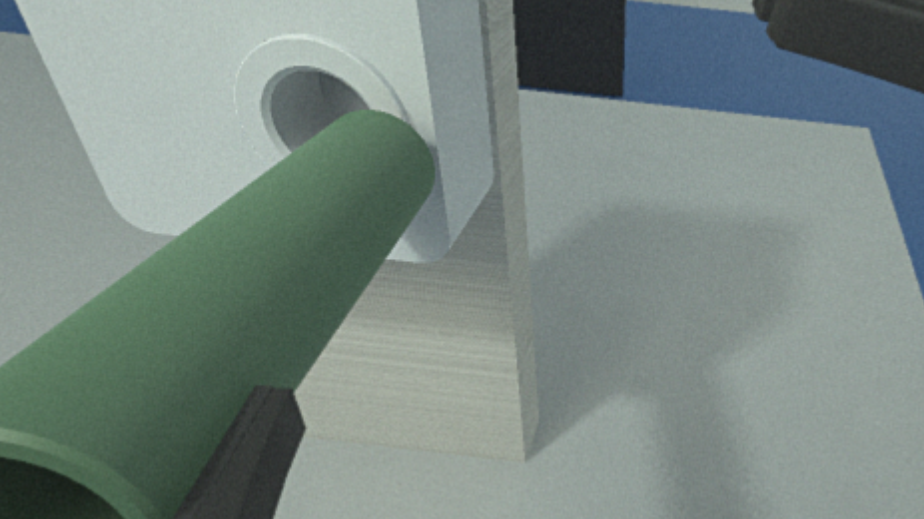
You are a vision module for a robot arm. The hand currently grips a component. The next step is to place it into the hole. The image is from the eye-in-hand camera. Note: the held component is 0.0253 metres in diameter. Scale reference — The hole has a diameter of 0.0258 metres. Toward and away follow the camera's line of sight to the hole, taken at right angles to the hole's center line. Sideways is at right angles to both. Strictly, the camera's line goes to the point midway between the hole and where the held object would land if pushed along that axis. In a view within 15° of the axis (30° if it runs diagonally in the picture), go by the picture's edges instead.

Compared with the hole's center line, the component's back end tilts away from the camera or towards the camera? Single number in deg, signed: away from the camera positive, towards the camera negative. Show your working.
If it were straight, the component would be seen about 36° from end-on
It's seen about 26° from end-on
Its back end leans 36 - 26 = 10° towards the camera, so its tip points away from the camera
Answer: -10
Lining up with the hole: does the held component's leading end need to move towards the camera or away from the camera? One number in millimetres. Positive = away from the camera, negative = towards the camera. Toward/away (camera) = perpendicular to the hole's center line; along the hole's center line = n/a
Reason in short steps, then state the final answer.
Tip at (379, 165), hole at (323, 128)
Gap along the axis ≈ 5.9 mm
Pushed straight in, it lands at (389, 155)
Its miss has a component of 28.2 px towards the camera
Scale that way ≈ 3.45 px/mm
Offset = 28.2 / 3.45 = 8.2 mm
Answer: +8.2
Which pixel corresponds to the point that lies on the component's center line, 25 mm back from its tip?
(341, 203)
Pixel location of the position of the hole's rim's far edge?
(291, 157)
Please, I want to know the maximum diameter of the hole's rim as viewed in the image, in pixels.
126
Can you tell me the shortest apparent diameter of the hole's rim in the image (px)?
88
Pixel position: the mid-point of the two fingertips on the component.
(155, 402)
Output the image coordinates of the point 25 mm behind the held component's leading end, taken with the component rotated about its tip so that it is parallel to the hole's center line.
(328, 216)
